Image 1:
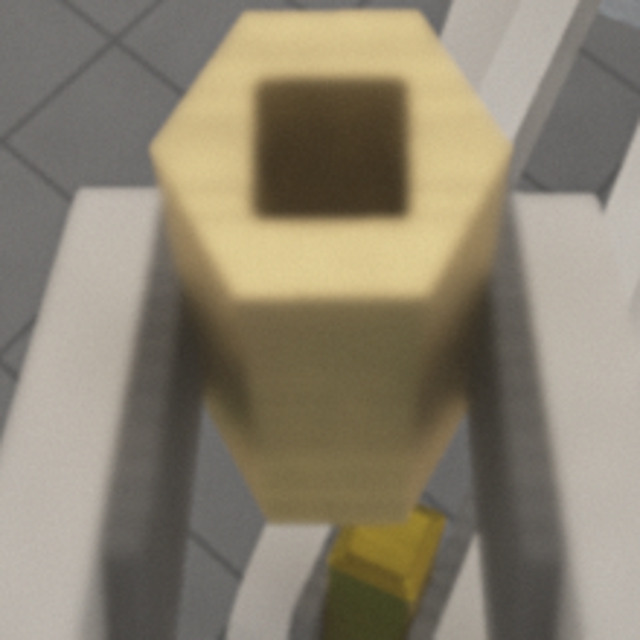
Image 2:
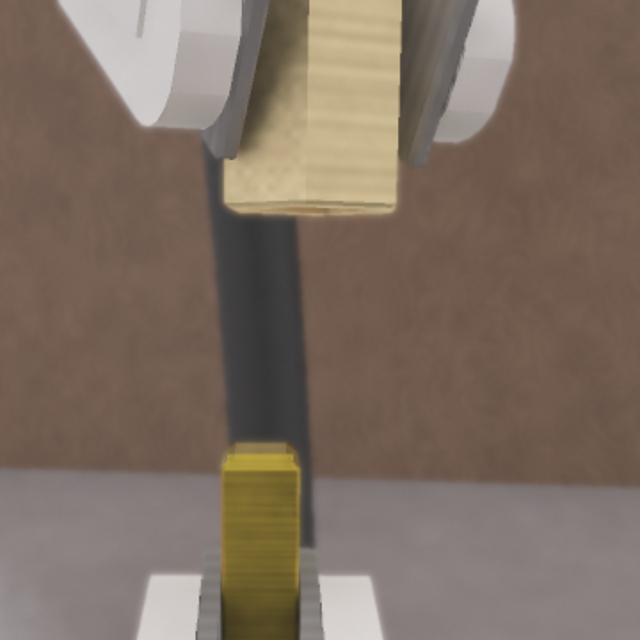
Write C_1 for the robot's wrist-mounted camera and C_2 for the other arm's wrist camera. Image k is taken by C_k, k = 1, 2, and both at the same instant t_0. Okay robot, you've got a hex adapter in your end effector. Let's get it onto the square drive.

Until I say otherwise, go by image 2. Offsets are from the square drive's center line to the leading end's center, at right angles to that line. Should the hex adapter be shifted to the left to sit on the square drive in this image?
Yes
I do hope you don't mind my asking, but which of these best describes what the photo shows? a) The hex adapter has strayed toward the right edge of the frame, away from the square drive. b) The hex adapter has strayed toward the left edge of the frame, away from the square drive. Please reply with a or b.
a
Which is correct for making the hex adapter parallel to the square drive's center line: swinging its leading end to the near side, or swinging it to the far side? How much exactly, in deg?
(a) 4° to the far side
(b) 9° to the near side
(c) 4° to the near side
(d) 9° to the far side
a
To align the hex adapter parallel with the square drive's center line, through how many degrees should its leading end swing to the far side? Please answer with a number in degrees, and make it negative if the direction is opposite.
4
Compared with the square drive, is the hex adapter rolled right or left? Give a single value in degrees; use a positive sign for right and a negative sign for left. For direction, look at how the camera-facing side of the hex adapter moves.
24
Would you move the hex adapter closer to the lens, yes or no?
Yes
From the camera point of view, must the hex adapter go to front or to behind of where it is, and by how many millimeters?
To front, 0.9 mm
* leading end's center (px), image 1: [337, 411]
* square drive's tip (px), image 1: [388, 533]
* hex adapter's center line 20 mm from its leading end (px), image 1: [334, 281]
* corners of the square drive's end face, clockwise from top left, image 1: [367, 482], [439, 514], [409, 586], [336, 553]
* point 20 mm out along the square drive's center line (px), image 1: [406, 422]
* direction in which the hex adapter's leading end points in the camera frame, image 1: [0.00, 0.54, 0.84]
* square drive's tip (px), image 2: [260, 448]
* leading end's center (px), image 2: [312, 210]
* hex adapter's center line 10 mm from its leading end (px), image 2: [314, 79]
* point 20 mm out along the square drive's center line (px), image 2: [261, 199]
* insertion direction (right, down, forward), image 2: [0.00, 0.98, 0.21]
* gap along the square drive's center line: 19.2 mm
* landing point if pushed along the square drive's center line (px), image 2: [309, 446]
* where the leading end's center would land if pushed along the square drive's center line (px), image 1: [329, 519]
